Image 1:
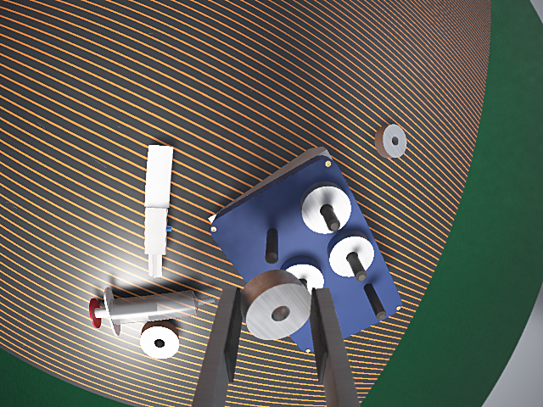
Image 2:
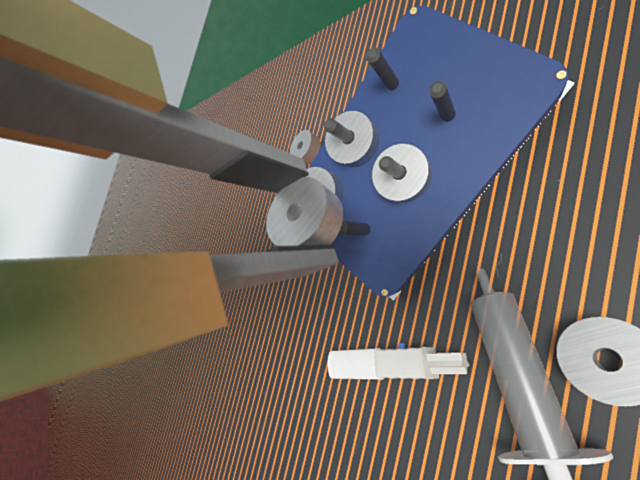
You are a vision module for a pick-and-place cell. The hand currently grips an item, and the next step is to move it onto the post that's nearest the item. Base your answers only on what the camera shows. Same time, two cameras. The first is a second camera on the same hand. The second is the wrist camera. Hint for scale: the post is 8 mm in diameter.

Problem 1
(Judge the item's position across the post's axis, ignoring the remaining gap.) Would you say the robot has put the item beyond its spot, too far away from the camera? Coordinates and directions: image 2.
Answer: No
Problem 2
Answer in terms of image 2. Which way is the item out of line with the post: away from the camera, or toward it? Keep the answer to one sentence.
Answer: It is out of line toward the camera.
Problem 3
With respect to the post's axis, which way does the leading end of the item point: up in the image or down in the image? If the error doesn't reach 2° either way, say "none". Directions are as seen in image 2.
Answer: Down
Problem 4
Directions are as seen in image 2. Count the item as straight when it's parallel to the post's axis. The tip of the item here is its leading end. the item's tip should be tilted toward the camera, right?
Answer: no
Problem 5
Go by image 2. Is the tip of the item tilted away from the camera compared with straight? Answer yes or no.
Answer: no
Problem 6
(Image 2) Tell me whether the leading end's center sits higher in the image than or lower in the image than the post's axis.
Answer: Higher
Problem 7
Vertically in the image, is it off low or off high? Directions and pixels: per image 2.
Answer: High
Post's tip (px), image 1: (271, 259)
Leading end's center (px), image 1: (270, 297)
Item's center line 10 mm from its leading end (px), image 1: (278, 309)
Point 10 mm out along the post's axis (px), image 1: (271, 268)
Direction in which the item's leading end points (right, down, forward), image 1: [-0.35, -0.29, 0.89]
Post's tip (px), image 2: (339, 227)
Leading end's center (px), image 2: (312, 222)
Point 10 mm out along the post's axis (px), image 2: (331, 226)
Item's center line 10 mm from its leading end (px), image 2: (299, 214)
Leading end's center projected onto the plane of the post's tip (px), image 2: (343, 225)
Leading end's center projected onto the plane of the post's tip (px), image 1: (271, 263)
